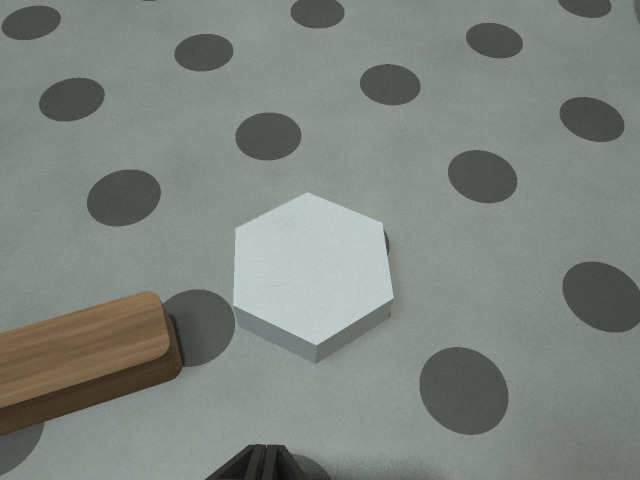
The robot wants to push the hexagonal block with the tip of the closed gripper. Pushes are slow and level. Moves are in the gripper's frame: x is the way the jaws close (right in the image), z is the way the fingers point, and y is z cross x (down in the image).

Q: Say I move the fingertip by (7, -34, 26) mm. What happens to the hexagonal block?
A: It slides along with almost no turn.
